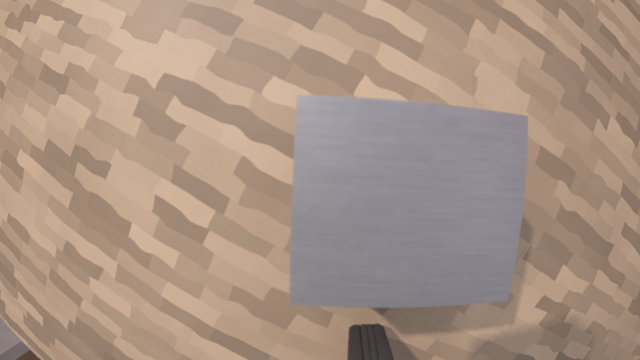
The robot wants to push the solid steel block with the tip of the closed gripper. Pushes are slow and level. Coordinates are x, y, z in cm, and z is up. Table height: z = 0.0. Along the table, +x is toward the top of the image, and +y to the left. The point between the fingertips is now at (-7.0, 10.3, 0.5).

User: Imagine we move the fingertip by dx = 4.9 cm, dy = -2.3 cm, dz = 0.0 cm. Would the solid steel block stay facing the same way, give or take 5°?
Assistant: No

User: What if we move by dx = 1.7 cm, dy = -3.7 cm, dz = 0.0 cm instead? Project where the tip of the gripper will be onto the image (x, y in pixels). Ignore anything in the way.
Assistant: (453, 285)
